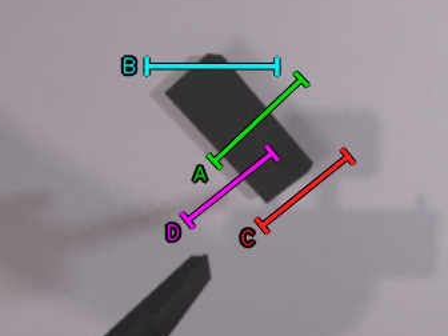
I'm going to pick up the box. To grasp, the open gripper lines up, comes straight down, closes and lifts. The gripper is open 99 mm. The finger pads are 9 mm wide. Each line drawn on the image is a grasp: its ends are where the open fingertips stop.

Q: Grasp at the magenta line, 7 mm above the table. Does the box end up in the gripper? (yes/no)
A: no
